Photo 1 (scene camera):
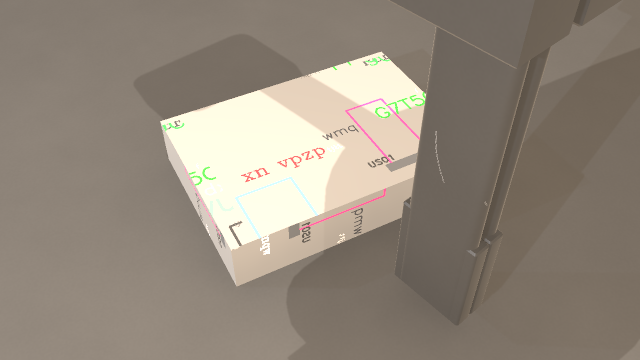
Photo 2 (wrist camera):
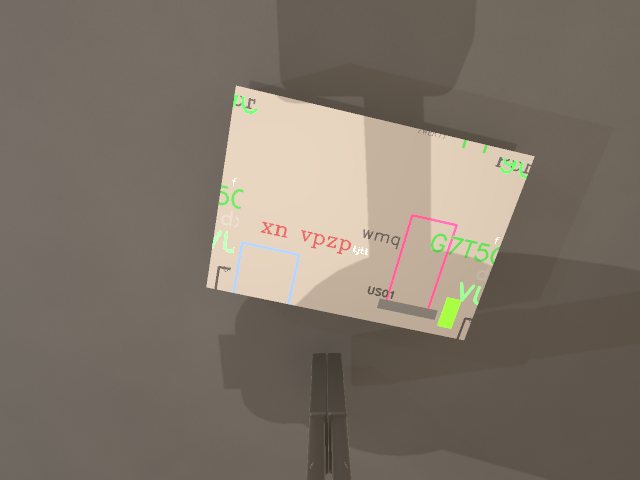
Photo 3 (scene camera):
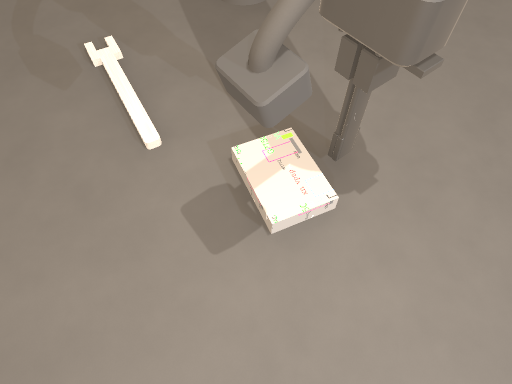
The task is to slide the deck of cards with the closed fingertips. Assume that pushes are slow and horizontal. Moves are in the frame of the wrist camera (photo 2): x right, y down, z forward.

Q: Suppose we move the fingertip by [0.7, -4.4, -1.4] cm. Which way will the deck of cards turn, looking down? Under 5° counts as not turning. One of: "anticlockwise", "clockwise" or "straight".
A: straight
